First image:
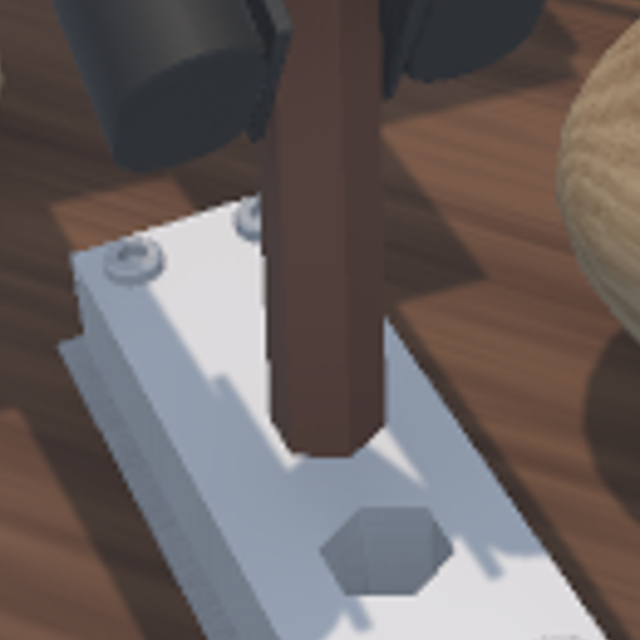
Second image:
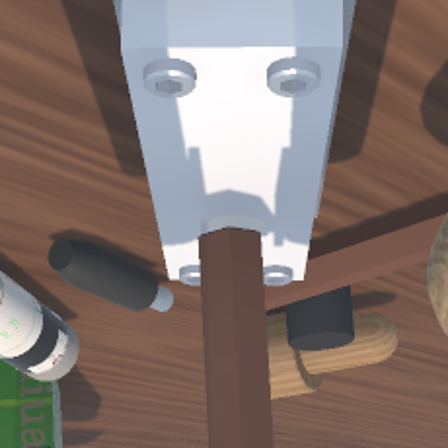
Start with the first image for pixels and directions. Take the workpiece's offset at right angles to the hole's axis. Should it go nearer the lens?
Yes

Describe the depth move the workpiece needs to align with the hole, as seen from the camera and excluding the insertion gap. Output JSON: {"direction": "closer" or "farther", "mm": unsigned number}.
{"direction": "closer", "mm": 11.3}

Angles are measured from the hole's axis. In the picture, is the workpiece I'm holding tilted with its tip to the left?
Yes

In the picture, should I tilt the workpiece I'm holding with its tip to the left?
No

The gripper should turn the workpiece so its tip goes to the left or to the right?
So the tip goes to the right.

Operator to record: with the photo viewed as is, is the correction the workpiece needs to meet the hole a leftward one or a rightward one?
Rightward

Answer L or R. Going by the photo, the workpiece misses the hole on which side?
L

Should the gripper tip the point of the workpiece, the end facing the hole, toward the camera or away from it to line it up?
Away from it

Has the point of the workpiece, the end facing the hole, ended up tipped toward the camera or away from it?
Toward the camera
